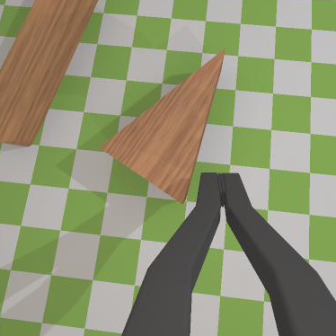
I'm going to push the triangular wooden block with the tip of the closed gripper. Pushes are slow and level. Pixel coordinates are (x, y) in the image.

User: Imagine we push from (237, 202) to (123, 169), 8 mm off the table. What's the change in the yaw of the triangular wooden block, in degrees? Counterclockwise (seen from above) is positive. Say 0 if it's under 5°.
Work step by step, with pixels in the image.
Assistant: In the image, it goes mostly left.
The center of mass is at (173, 134).
The push's line passes below the center of mass.
Pushing left, below the center of mass, turns it clockwise.
Answer: -55
